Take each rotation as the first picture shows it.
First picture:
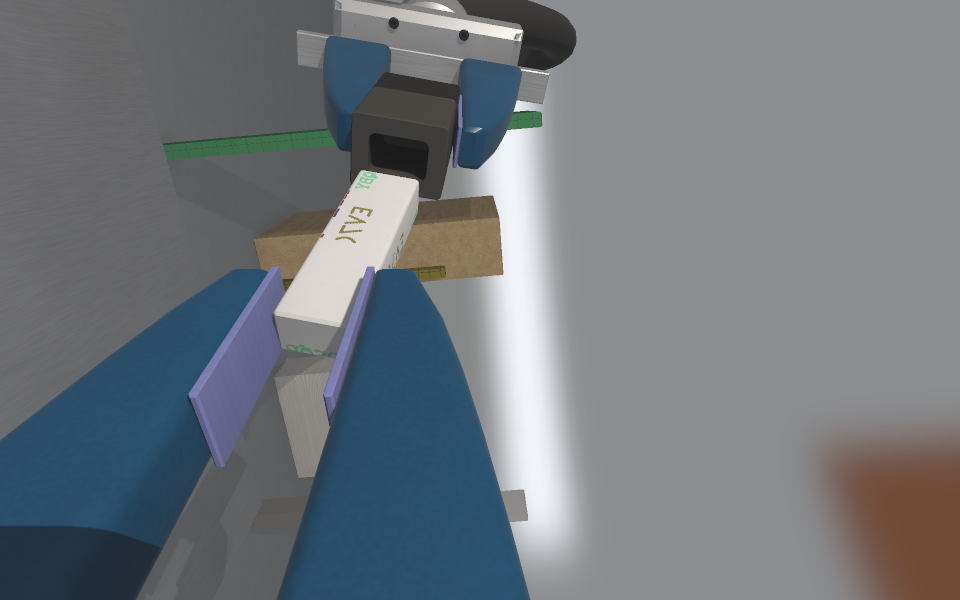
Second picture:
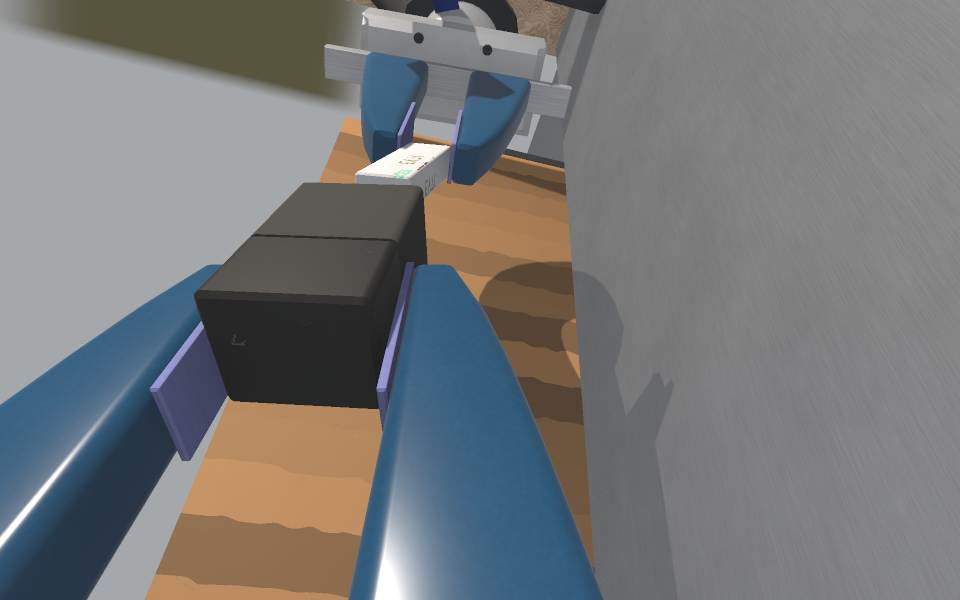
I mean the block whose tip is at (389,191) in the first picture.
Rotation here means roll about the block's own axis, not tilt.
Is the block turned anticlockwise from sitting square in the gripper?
no

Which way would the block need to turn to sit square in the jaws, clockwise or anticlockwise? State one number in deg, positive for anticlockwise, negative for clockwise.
6
